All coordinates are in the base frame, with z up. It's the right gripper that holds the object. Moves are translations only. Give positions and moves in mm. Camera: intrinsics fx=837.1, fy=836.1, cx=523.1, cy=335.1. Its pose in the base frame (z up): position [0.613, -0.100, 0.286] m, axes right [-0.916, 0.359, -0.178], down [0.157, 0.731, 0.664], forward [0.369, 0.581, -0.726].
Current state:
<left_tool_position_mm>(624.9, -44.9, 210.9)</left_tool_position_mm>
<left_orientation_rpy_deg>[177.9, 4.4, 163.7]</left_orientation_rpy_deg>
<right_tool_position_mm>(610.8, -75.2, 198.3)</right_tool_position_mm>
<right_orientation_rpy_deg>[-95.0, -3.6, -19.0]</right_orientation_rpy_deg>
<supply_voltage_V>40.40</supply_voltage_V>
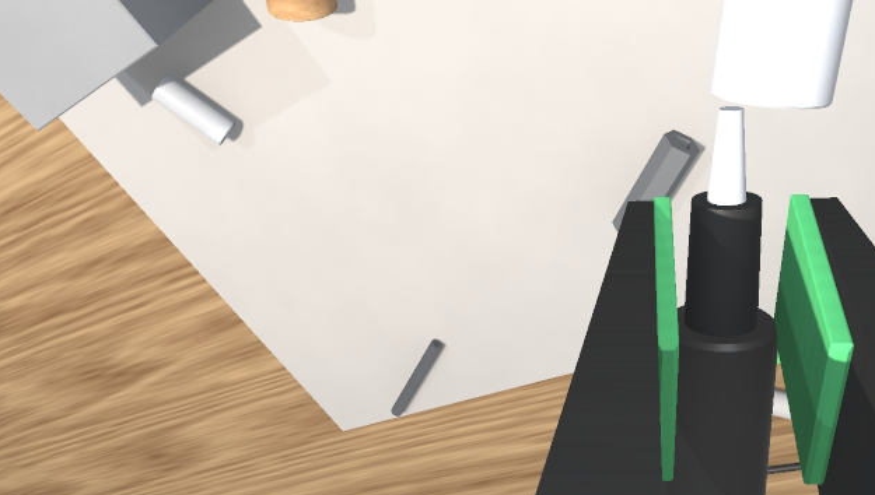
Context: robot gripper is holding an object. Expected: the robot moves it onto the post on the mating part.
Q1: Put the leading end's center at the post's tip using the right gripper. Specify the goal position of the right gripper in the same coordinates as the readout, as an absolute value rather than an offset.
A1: (614.5, -75.5, 198.9)
